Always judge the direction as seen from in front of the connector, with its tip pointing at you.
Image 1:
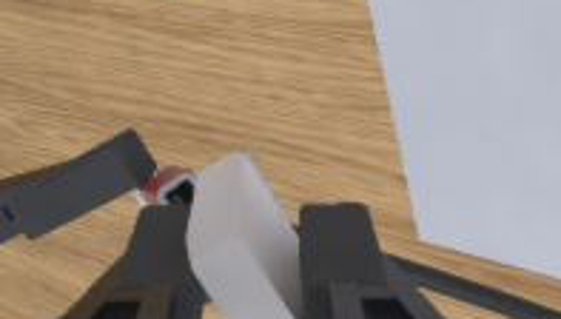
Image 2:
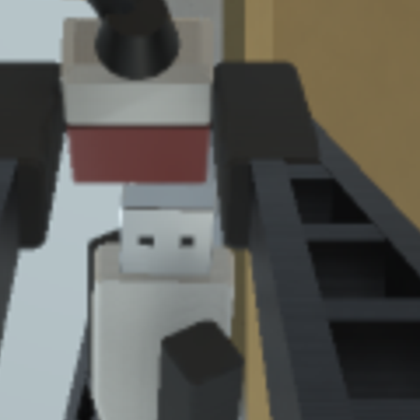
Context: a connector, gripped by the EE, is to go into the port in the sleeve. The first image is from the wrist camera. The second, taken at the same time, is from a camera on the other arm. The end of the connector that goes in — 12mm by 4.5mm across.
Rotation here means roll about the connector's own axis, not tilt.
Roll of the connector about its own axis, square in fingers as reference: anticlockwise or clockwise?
clockwise
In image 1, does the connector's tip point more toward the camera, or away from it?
away
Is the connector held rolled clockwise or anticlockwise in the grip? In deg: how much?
clockwise, 31°
